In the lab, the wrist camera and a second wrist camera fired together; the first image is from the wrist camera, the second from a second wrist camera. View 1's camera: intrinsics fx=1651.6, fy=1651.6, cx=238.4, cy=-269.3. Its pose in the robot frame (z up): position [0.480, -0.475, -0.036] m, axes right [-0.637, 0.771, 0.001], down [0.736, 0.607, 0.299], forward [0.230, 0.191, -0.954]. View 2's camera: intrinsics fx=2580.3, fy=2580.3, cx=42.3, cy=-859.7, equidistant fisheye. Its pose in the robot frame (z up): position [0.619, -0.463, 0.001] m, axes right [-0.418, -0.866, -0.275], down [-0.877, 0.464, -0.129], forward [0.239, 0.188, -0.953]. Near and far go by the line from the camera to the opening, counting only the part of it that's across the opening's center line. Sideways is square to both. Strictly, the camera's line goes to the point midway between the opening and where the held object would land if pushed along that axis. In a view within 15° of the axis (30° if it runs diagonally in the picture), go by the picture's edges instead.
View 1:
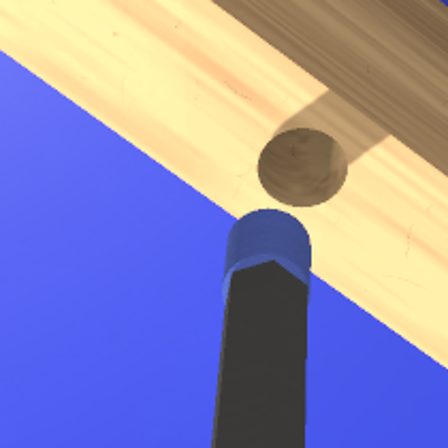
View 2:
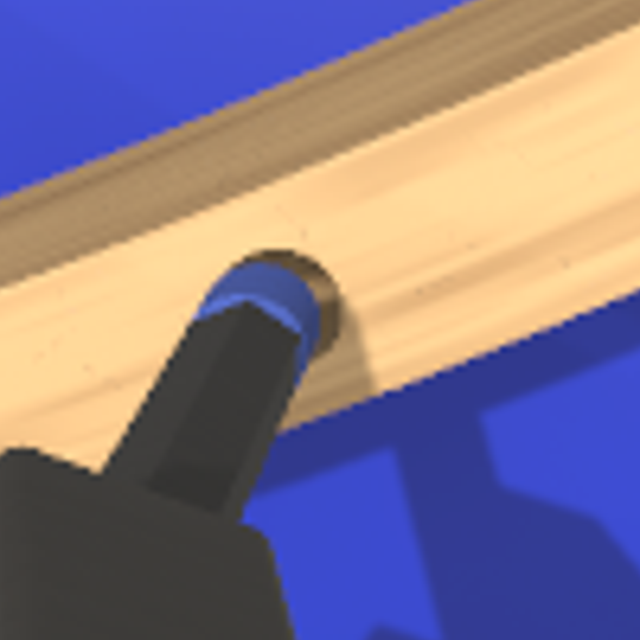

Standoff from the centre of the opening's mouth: 15.8 mm
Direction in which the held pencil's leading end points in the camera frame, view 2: [0.22, 0.16, 0.96]
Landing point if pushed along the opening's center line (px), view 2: (296, 265)
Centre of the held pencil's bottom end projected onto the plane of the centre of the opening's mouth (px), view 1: (267, 171)
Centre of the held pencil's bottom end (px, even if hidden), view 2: (262, 317)

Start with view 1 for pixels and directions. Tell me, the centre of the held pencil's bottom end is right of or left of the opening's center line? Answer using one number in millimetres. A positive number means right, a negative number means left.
-4.8
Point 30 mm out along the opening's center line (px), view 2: (209, 418)
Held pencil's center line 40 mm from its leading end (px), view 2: (184, 470)
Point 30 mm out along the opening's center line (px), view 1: (312, 310)
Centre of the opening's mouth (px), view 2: (279, 309)
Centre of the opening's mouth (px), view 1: (302, 168)
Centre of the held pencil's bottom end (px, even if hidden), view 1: (269, 241)
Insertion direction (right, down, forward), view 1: [0.00, -0.30, 0.95]

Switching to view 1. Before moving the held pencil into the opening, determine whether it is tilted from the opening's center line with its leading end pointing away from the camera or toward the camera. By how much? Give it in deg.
Away, 2°

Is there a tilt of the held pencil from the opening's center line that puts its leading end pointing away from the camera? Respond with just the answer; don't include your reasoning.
Yes

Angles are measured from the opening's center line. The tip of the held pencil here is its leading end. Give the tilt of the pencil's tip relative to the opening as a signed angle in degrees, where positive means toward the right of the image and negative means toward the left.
+3°

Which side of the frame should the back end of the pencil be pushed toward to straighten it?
Right
